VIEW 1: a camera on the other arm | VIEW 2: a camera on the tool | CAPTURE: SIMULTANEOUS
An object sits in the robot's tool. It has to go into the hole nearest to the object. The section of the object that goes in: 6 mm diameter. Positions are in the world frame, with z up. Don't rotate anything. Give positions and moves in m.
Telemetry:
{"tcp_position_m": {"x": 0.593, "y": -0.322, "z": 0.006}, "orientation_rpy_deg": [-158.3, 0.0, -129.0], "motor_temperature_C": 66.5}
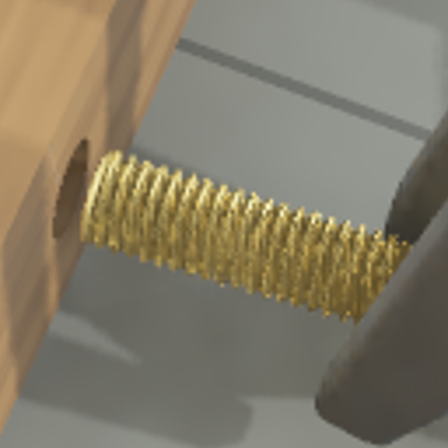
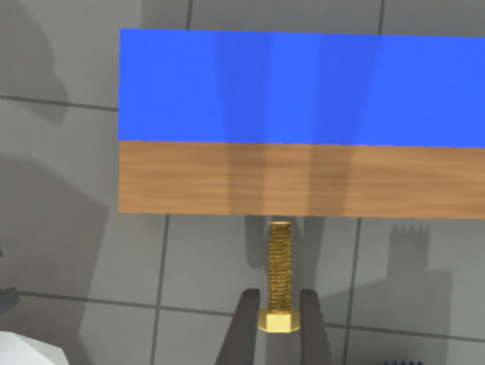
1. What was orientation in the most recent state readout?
[-158.3, 0.0, -129.0]
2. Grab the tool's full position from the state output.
{"x": 0.593, "y": -0.322, "z": 0.006}
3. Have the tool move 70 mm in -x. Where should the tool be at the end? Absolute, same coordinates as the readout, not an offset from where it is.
{"x": 0.523, "y": -0.322, "z": 0.006}
